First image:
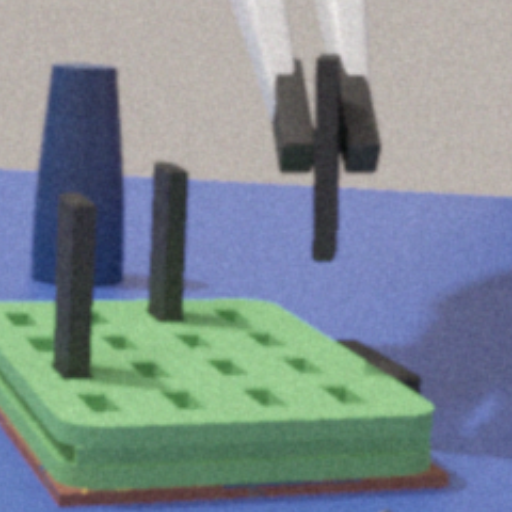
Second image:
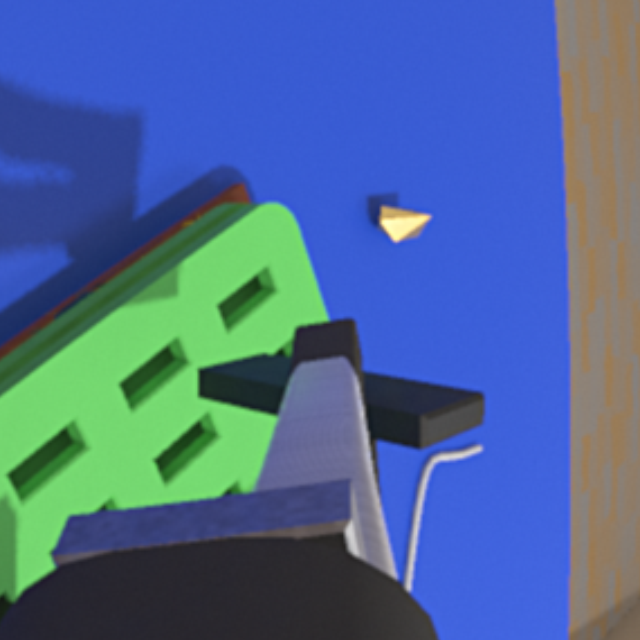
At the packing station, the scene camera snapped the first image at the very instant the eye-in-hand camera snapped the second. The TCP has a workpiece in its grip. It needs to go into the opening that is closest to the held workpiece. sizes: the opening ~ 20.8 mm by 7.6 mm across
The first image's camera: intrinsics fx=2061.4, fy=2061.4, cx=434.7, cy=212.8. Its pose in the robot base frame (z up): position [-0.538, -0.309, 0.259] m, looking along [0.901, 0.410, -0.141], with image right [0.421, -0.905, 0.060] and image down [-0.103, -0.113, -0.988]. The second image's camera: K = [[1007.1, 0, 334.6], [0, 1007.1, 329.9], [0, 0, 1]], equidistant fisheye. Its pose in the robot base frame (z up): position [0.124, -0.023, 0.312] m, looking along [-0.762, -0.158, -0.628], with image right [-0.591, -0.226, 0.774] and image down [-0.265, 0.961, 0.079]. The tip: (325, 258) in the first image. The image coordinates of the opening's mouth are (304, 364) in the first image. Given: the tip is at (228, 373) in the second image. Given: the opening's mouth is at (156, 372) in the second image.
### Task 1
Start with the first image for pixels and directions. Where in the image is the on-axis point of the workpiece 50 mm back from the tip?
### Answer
(328, 81)

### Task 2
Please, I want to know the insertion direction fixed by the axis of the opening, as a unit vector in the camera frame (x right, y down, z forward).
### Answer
[-0.06, 0.99, 0.14]

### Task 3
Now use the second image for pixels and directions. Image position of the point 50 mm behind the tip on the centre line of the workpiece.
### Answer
(422, 414)

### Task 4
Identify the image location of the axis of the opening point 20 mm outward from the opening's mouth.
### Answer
(215, 382)

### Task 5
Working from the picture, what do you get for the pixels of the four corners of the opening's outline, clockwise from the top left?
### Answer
(120, 383), (179, 336), (190, 362), (132, 410)

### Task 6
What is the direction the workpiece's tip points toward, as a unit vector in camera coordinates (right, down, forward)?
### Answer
[-0.76, -0.12, 0.64]

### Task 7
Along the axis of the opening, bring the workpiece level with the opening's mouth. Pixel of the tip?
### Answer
(138, 359)

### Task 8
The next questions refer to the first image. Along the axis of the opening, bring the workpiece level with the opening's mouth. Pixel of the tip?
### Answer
(319, 361)

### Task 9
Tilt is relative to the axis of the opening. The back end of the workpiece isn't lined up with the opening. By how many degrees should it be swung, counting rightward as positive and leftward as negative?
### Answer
+2°

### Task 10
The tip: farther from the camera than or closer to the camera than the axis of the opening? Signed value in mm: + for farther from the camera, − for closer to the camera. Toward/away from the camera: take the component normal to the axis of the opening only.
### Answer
5.0

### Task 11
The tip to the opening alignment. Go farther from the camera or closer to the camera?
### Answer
closer

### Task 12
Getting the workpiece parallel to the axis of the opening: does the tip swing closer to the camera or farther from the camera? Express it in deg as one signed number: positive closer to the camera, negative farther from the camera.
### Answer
-1

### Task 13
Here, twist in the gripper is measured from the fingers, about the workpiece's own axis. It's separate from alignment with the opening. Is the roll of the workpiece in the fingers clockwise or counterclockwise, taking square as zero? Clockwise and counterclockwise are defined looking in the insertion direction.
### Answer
clockwise

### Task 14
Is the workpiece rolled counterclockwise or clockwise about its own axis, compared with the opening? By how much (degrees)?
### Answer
clockwise, 23 deg

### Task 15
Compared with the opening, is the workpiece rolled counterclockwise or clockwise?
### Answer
clockwise

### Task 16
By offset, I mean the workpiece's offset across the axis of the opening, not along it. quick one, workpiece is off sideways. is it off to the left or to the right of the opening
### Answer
to the right

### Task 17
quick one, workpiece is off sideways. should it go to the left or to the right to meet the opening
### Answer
to the left
